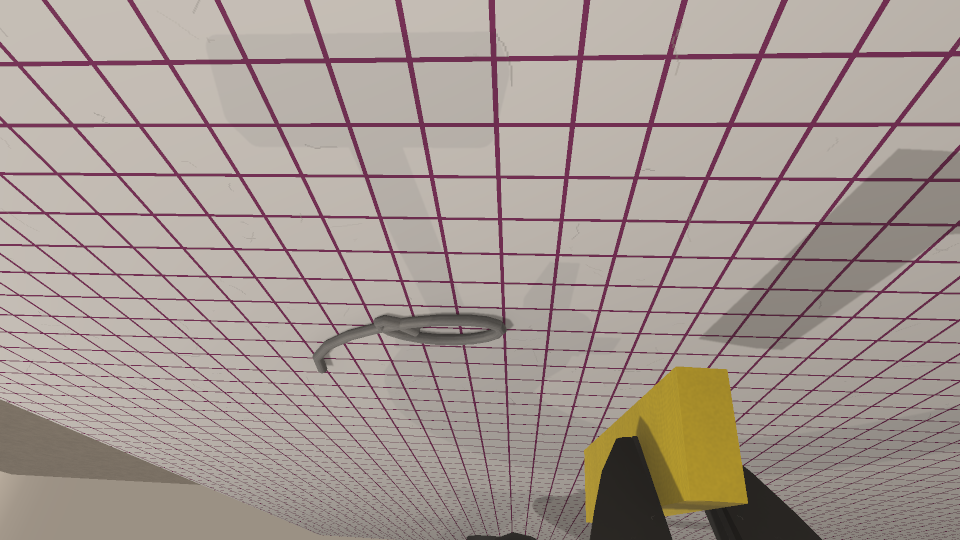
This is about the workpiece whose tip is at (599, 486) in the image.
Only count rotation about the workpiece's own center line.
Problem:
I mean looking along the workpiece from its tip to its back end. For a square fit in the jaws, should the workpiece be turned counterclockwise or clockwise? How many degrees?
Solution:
clockwise, 4 degrees
